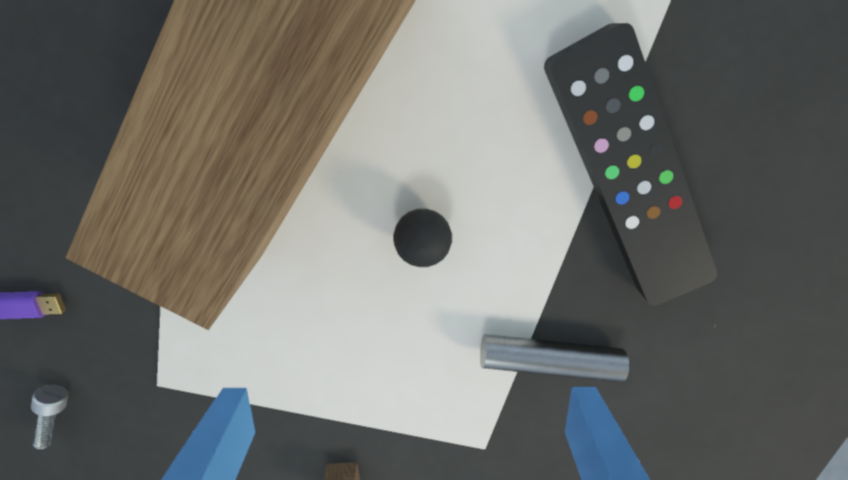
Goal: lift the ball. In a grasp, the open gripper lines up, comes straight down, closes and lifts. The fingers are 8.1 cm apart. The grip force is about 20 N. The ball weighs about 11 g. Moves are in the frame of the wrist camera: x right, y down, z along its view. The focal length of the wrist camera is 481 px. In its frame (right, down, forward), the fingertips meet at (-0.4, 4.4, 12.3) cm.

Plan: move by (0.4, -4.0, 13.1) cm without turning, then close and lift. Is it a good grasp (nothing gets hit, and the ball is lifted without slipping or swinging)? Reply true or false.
false

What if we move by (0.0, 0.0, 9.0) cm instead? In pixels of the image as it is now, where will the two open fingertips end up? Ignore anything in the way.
(324, 338) and (507, 338)

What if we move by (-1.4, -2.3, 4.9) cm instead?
(262, 296) and (489, 296)

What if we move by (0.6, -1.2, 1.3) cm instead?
(287, 352) and (574, 352)
